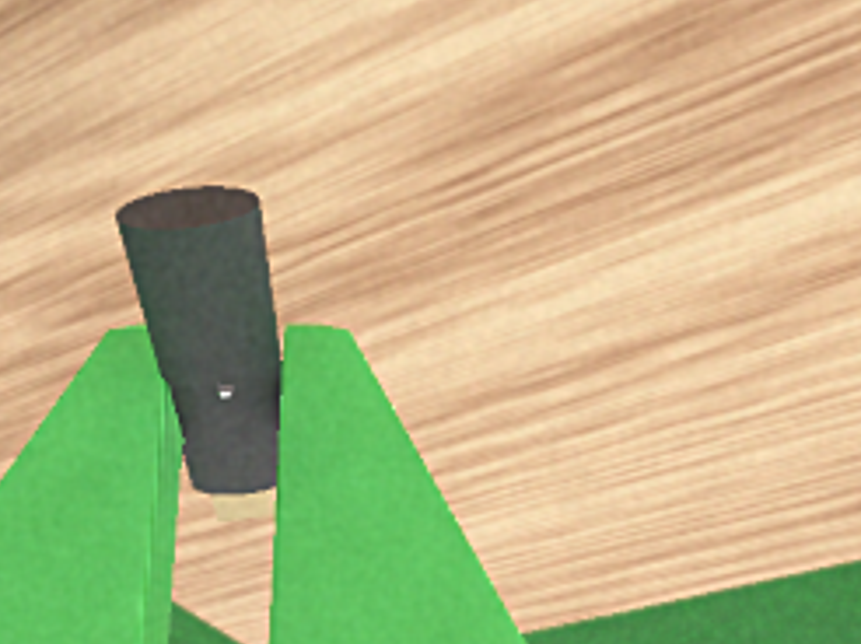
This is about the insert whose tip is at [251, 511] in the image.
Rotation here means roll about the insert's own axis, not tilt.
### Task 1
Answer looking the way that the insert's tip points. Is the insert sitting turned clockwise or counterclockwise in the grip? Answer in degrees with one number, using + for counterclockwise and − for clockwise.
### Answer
8
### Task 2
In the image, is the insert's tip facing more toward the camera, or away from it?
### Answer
Away
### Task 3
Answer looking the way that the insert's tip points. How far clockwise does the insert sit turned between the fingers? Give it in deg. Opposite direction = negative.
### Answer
-8
